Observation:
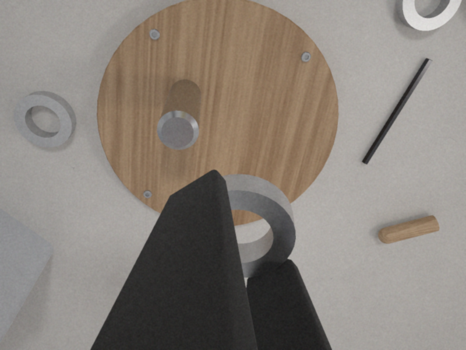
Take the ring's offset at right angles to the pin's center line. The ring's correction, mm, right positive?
-21.8 mm
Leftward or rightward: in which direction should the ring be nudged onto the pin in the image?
Leftward
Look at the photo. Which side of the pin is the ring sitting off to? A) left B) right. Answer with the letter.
B
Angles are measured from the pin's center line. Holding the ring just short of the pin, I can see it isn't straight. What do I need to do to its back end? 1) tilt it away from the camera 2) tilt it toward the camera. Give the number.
2
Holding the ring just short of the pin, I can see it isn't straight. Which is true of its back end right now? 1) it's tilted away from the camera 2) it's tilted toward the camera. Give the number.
1
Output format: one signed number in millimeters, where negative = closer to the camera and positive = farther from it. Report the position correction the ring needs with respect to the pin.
-6.5
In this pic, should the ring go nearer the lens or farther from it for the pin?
Nearer
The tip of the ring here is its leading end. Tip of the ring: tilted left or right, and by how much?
Right by 7°
